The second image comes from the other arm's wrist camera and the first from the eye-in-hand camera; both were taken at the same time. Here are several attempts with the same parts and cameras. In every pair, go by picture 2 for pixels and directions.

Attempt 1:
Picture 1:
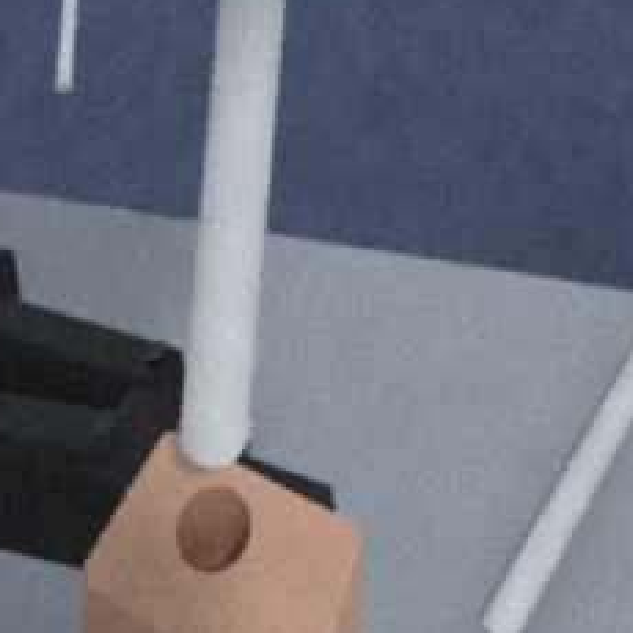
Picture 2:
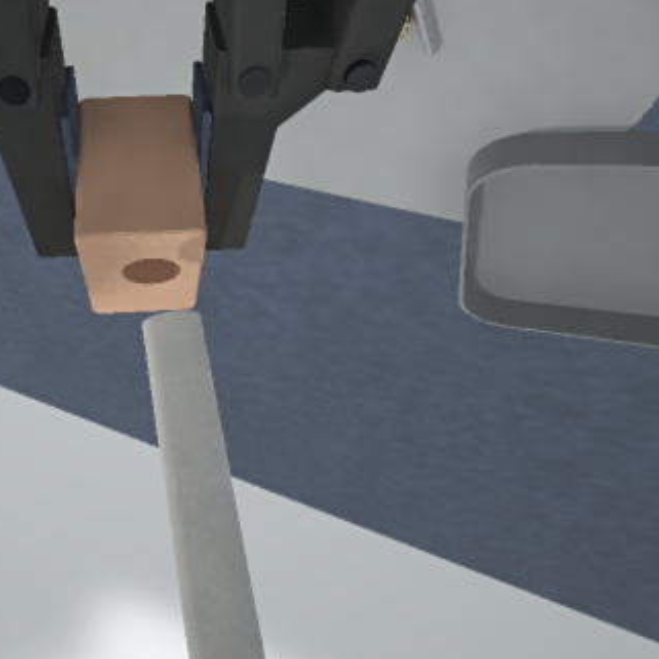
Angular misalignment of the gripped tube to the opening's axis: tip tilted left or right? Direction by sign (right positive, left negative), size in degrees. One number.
-5

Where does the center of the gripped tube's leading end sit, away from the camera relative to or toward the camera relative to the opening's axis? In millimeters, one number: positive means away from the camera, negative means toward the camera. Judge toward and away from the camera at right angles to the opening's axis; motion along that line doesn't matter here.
-1.5

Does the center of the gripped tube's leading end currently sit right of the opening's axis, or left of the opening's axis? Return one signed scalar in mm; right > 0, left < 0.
2.8
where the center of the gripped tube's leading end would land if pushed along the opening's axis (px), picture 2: (167, 267)

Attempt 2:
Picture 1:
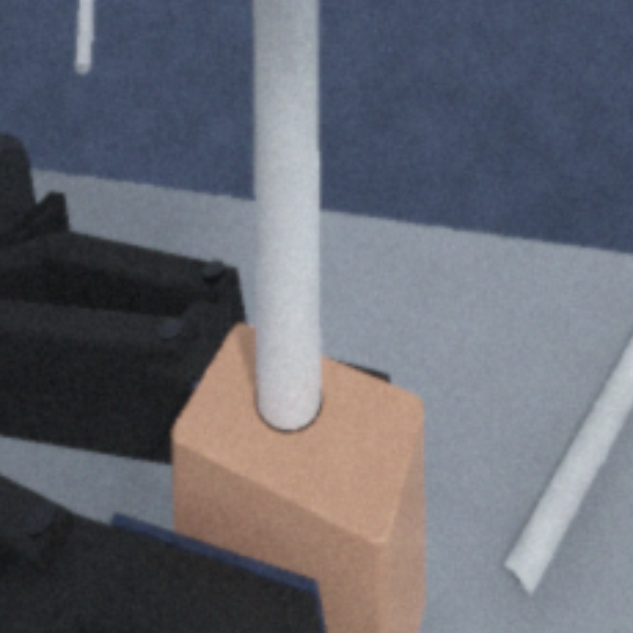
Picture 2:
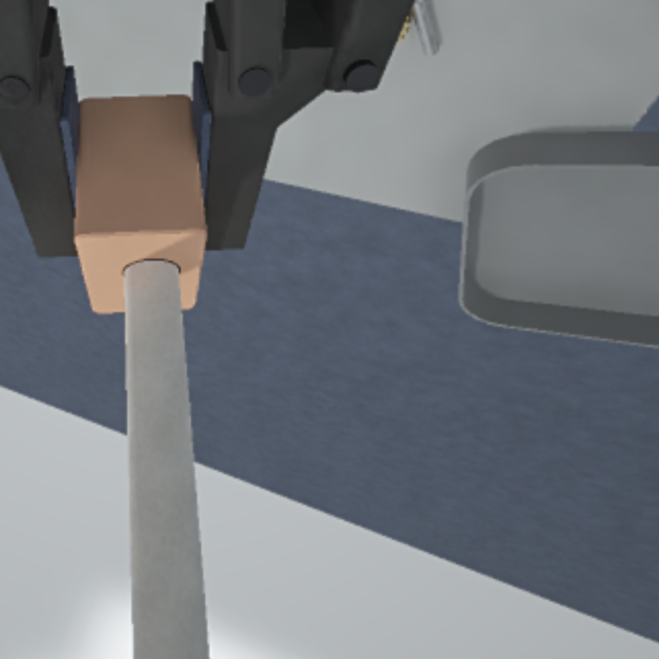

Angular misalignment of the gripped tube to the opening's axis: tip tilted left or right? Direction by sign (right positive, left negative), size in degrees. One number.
0

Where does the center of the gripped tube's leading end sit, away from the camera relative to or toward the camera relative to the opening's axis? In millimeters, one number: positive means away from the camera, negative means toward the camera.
0.0

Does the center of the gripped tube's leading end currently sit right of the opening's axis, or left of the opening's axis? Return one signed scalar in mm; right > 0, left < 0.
0.0
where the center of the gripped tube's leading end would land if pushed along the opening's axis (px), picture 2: (151, 271)

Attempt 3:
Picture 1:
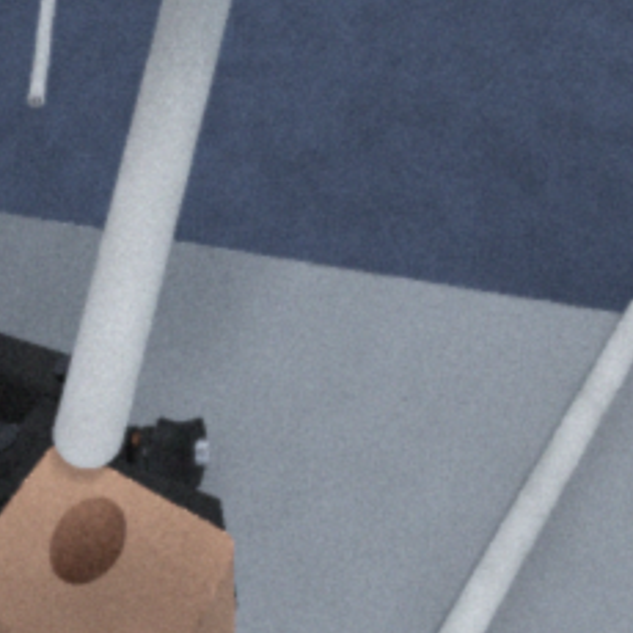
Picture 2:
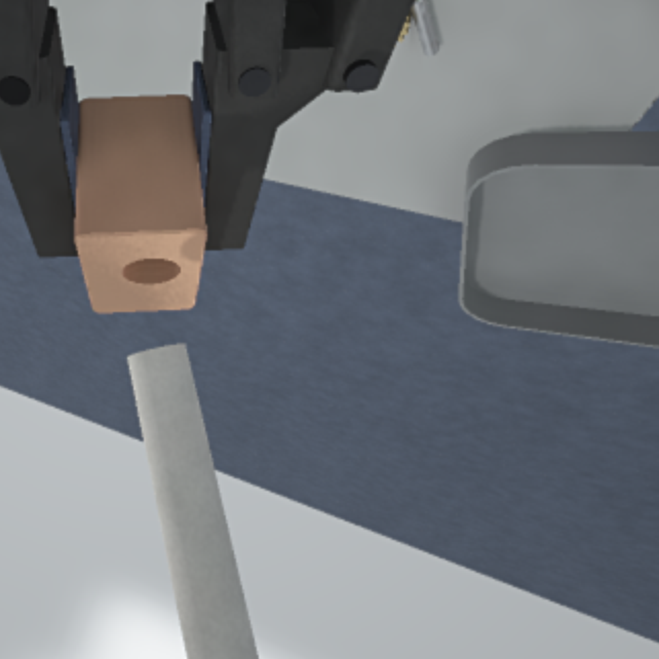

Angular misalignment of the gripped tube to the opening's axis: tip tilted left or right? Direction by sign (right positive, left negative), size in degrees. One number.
-9

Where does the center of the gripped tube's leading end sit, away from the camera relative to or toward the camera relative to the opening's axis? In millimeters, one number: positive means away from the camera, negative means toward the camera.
0.0

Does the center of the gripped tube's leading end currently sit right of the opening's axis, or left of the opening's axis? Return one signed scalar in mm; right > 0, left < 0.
0.2
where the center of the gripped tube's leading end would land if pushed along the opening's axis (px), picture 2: (152, 271)

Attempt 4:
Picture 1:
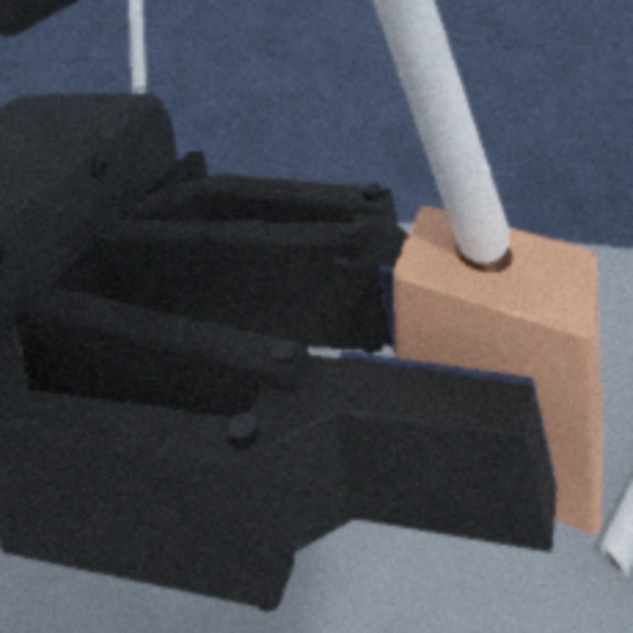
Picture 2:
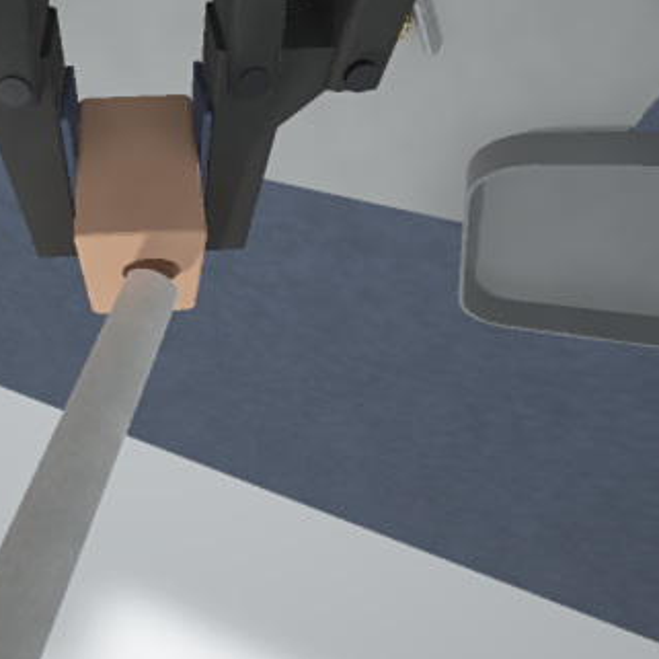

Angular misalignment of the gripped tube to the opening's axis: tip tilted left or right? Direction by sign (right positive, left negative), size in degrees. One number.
22

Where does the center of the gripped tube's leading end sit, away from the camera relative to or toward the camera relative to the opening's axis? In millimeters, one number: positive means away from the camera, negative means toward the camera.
0.0

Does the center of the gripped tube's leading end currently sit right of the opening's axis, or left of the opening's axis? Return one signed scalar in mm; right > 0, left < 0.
0.0
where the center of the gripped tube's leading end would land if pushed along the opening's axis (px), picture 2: (151, 271)

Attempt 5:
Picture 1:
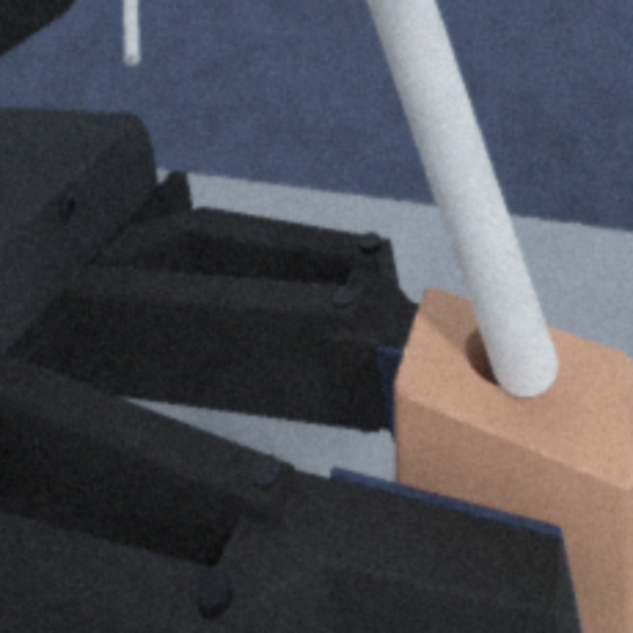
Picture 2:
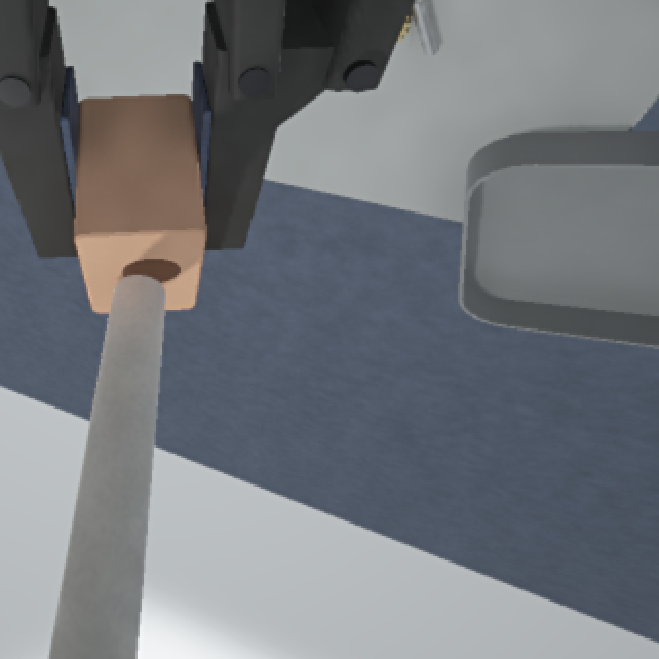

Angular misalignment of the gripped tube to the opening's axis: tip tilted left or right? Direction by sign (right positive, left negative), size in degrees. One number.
7

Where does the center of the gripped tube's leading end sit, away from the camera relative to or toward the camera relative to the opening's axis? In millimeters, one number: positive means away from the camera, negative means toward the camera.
4.0

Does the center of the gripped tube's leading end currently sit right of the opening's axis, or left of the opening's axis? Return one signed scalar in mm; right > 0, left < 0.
-2.2
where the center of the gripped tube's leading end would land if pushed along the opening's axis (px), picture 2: (139, 282)
